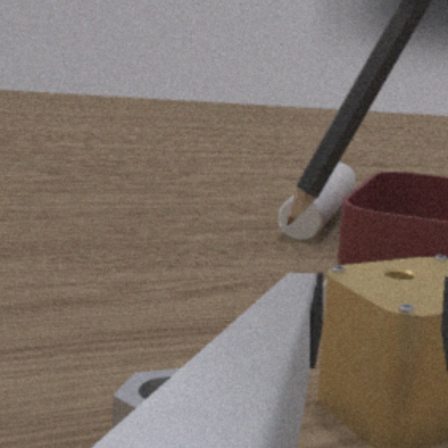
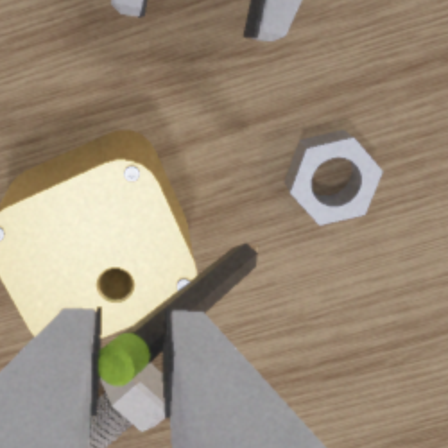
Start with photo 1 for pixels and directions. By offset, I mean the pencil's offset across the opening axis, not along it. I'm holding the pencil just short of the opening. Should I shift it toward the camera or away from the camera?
I should shift it away from the camera.
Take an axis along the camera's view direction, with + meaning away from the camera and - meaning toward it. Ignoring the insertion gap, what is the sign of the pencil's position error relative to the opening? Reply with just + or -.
-
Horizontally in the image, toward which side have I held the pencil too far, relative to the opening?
The left.
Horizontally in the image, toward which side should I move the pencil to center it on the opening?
The right.
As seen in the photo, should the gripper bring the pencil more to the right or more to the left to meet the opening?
It should bring it more to the right.
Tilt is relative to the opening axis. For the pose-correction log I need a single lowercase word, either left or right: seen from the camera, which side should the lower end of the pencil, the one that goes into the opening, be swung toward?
right
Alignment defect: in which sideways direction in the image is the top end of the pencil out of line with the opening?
Right
